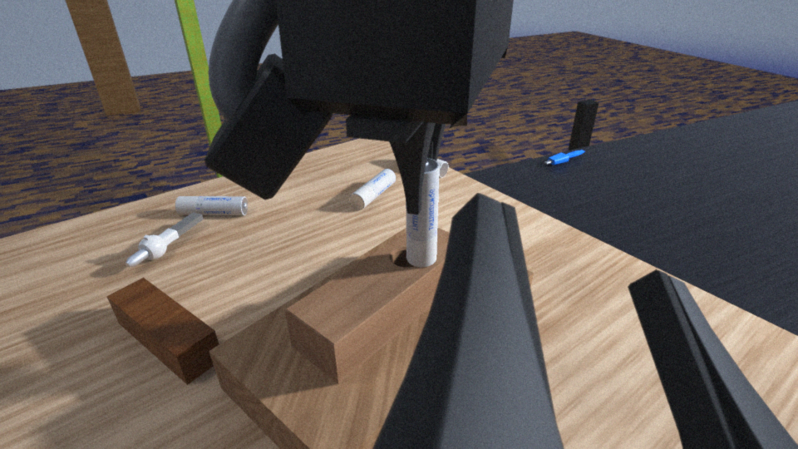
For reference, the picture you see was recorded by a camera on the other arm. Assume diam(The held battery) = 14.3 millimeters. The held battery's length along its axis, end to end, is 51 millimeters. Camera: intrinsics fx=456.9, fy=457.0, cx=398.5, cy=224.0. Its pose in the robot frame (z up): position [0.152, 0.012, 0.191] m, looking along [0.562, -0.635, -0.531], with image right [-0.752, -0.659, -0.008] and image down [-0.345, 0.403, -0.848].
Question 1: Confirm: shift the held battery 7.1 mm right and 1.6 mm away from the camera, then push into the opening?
No. That move goes the wrong way. Swing the held battery's back end 3 degrees away from the camera, pivoting on its tip. Shift the held battery 7.1 mm left and 1.6 mm away from the camera. Then guide it straight in.
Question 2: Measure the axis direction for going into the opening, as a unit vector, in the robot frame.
[0.00, 0.00, -1.00]
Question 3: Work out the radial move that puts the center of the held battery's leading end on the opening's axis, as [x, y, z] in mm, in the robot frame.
[6.5, 3.3, 0.0]
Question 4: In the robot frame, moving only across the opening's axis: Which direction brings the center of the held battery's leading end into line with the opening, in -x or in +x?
+x
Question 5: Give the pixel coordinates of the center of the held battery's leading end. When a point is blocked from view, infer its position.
(421, 258)
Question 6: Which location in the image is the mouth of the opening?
(406, 256)
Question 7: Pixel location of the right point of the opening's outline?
(422, 257)
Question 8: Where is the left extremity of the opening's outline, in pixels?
(391, 256)
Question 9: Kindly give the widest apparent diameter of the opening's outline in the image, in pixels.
30
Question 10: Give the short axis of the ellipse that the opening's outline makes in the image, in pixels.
18
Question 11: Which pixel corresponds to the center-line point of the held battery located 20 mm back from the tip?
(421, 223)
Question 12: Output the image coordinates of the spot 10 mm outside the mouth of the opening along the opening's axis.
(406, 239)
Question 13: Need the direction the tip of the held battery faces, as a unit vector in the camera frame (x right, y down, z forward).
[0.02, 0.82, 0.57]
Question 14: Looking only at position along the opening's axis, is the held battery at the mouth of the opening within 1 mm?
Yes
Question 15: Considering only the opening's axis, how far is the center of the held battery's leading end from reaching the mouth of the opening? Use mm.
0.5 mm
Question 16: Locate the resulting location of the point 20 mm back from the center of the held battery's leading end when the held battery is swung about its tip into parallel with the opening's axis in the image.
(422, 222)
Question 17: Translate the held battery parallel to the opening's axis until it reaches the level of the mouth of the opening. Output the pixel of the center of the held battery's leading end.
(421, 258)
